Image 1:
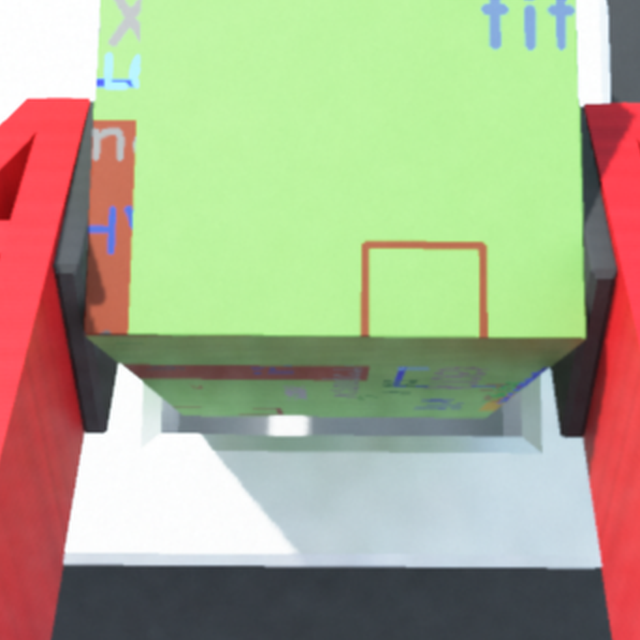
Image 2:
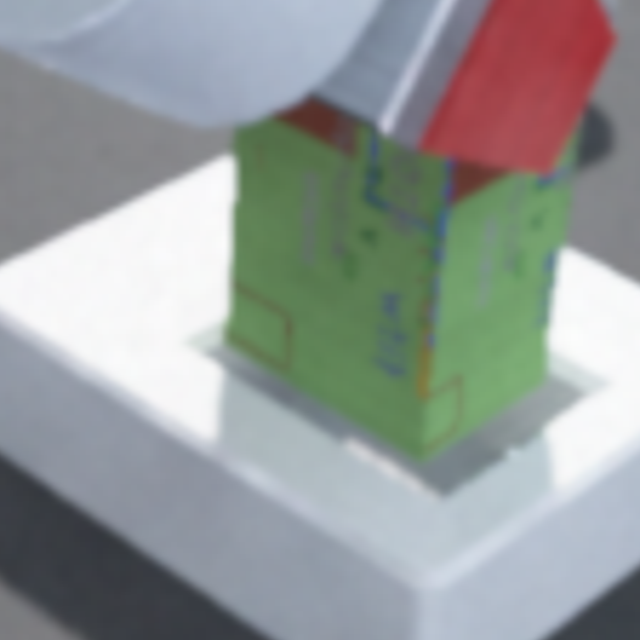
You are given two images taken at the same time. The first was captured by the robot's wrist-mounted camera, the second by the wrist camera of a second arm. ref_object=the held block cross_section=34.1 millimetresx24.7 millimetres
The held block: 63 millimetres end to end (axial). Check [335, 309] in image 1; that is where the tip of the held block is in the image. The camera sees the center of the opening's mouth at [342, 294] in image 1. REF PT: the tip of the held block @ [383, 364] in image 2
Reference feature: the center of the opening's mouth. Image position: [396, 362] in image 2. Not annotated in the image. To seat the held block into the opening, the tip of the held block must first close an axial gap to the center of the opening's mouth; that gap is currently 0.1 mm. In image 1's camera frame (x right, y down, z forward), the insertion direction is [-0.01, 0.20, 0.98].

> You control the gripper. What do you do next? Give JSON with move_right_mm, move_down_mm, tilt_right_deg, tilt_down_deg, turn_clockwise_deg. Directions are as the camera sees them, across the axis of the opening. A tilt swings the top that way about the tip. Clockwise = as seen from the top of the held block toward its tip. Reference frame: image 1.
{"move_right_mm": 0.8, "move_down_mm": -1.7, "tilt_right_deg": 0, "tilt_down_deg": 0, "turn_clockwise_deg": 0}
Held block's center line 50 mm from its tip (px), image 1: [336, 205]
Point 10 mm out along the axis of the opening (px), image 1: [343, 278]
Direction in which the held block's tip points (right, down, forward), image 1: [-0.01, 0.20, 0.98]
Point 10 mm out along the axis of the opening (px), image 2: [403, 298]
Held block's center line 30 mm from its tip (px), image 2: [402, 163]
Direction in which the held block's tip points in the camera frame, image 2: [-0.07, 0.83, 0.55]
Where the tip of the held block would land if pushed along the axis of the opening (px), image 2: [383, 365]
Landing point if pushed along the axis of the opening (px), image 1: [335, 309]
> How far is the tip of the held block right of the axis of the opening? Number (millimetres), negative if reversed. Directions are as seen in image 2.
-2
